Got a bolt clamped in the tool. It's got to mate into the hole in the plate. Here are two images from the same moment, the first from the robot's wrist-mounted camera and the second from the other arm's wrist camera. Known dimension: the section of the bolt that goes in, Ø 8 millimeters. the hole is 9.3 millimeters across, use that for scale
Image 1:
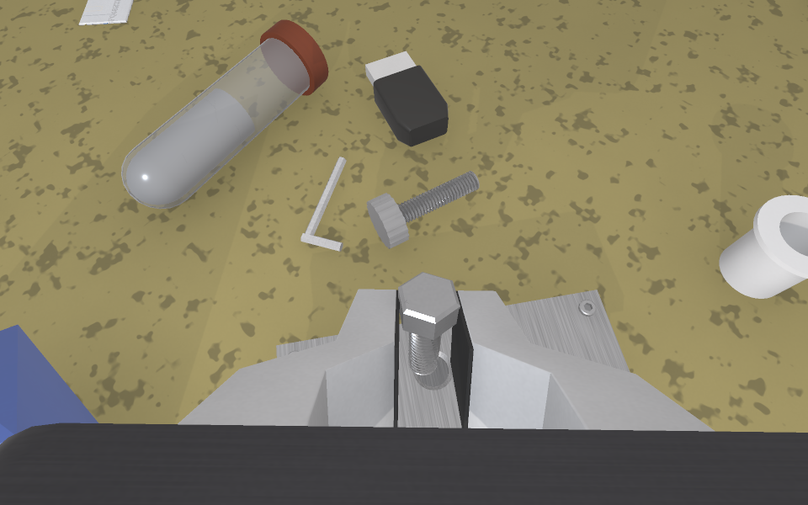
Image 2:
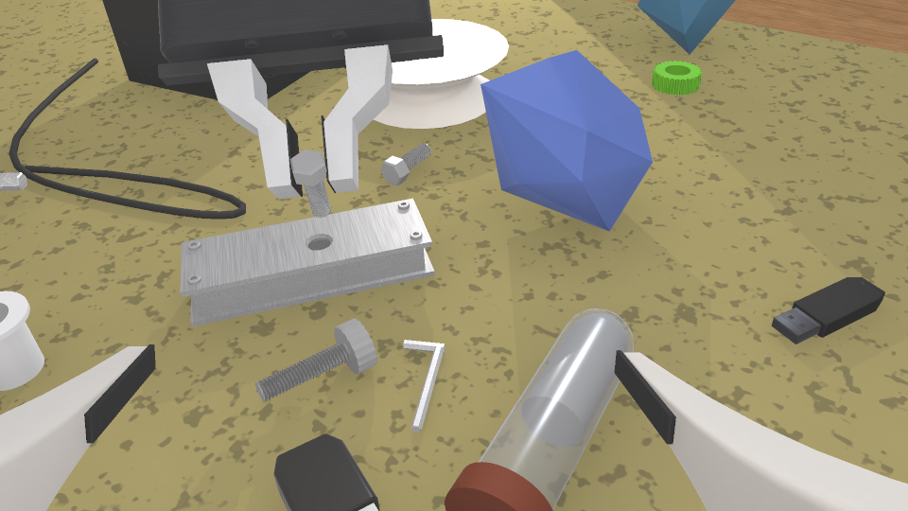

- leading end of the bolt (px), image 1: (422, 362)
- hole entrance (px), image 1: (433, 369)
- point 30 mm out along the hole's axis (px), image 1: (438, 340)
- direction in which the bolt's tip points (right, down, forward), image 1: [-0.01, 0.68, 0.73]
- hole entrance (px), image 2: (318, 241)
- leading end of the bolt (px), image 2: (321, 210)
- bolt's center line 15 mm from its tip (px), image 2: (314, 186)
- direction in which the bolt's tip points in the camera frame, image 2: [0.04, 0.60, 0.80]
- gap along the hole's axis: 14.5 mm
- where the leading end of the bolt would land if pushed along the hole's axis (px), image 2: (327, 239)
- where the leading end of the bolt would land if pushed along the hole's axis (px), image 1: (421, 374)
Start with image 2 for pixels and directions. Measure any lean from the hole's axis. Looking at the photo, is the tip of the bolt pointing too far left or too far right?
It's pointing too far right.
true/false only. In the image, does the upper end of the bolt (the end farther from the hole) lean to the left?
true
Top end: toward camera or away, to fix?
away
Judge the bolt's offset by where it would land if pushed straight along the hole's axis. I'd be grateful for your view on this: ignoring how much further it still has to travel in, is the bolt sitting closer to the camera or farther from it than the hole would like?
farther
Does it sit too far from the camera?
Yes.
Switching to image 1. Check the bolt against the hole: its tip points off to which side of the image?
Left
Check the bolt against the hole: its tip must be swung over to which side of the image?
Right
